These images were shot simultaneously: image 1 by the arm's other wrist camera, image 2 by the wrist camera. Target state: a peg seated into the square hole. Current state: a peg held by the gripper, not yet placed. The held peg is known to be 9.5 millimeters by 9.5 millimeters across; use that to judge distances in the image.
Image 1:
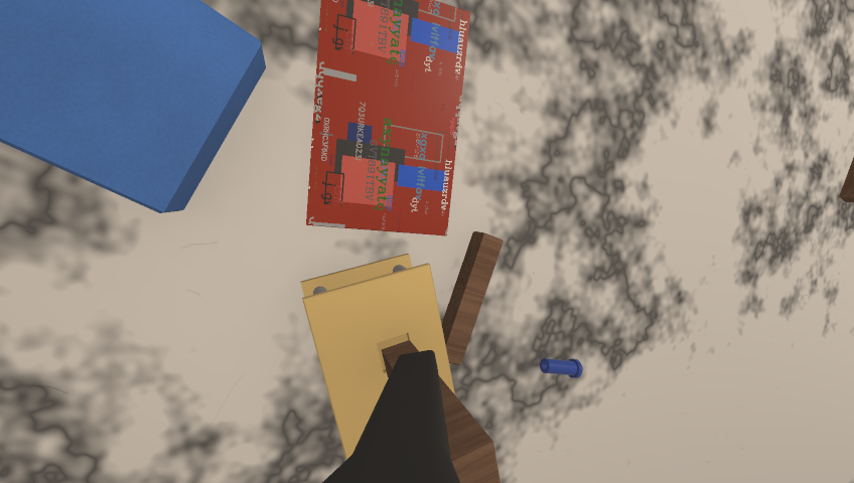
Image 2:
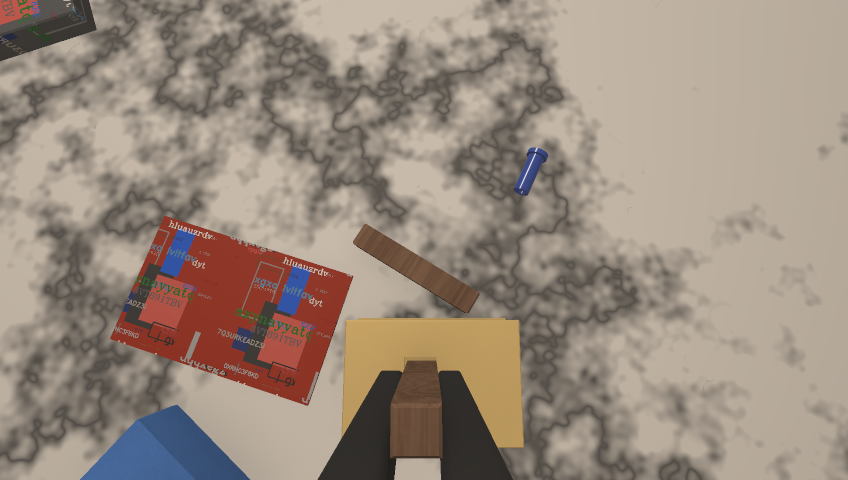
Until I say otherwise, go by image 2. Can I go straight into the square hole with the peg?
Yes. It's lined up and straight, so slide it straight in.
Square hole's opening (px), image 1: (395, 352)
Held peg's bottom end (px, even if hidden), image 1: (397, 357)
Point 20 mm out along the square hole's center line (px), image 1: (415, 381)
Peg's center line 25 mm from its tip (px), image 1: (424, 396)
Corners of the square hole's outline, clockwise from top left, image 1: (376, 343), (408, 332), (414, 361), (383, 373)
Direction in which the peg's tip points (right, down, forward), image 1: [-0.36, -0.13, 0.93]
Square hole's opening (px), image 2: (420, 373)
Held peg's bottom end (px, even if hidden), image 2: (421, 375)
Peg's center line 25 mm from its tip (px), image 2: (420, 393)
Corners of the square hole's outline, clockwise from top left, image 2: (404, 356), (436, 356), (436, 390), (404, 390)
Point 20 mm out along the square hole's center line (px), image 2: (419, 386)
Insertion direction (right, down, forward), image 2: [0.00, 0.16, 0.99]
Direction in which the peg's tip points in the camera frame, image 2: [0.00, 0.16, 0.99]
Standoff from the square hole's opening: 2 mm
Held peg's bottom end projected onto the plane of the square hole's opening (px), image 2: (422, 373)
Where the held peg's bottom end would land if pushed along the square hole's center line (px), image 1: (395, 354)
